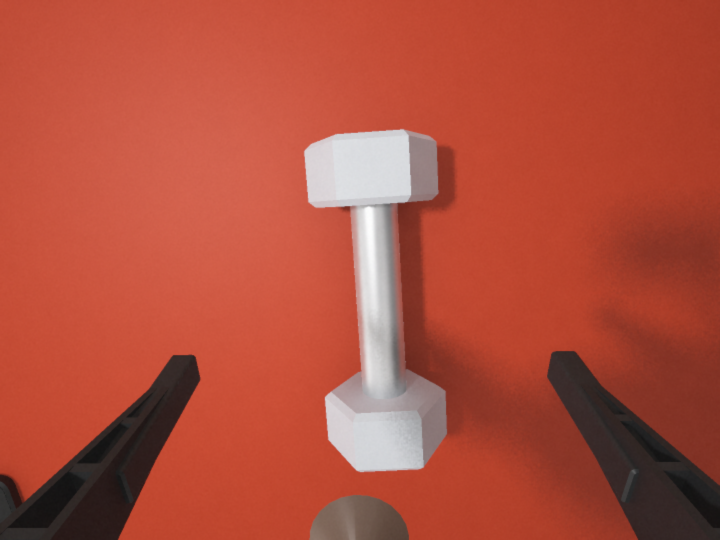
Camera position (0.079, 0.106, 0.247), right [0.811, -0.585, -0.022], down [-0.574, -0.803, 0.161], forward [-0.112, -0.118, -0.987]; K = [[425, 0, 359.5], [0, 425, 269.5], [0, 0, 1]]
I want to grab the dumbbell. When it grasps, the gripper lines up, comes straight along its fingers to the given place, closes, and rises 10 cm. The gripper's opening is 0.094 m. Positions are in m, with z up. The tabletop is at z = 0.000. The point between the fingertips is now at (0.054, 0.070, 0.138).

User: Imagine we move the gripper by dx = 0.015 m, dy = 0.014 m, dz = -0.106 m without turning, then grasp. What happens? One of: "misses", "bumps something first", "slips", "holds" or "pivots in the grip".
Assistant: slips
